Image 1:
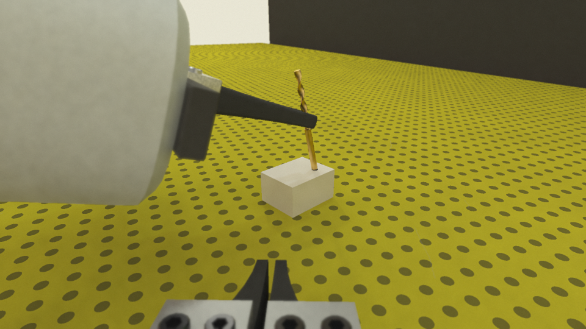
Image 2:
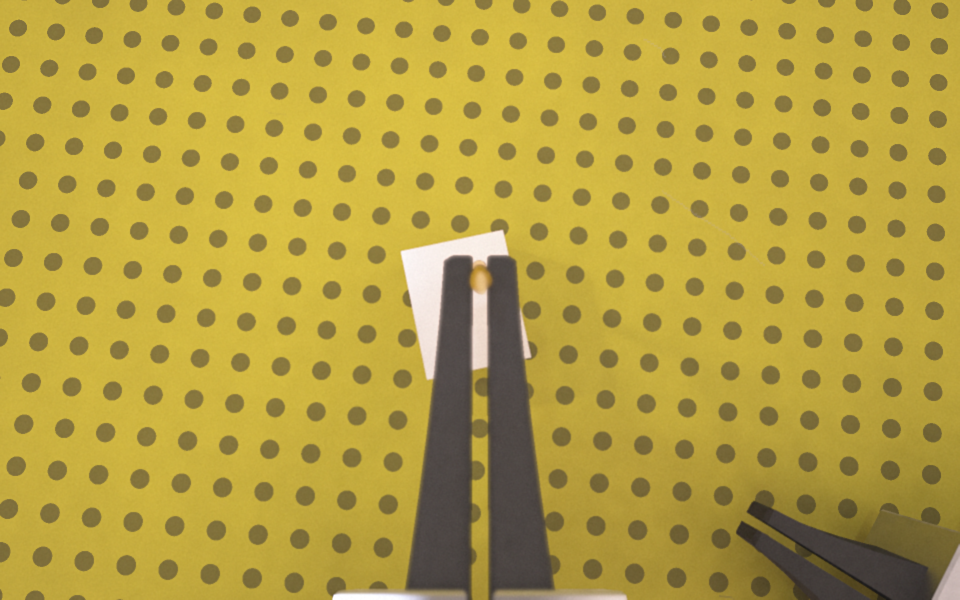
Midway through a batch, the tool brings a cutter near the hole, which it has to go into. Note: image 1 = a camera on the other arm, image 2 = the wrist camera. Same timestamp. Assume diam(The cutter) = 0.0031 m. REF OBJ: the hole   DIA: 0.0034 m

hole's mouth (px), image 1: [314, 169]
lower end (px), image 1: [314, 168]
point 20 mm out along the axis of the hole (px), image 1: [315, 131]
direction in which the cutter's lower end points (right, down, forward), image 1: [0.18, 0.85, 0.49]
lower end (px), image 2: [479, 267]
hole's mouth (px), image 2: [479, 267]
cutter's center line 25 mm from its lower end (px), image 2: [479, 273]
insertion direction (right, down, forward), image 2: [-0.01, 0.11, 0.99]
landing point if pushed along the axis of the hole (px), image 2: [479, 267]
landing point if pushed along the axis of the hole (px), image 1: [314, 169]
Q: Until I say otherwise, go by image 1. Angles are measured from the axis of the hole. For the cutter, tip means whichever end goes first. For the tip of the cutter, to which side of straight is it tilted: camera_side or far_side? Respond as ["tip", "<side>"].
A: ["tip", "far_side"]
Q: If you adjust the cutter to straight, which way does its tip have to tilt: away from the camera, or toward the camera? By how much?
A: Toward the camera, 7 degrees
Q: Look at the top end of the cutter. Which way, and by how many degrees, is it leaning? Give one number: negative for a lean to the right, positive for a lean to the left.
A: +10°
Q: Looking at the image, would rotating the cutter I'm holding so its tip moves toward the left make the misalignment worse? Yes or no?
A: No
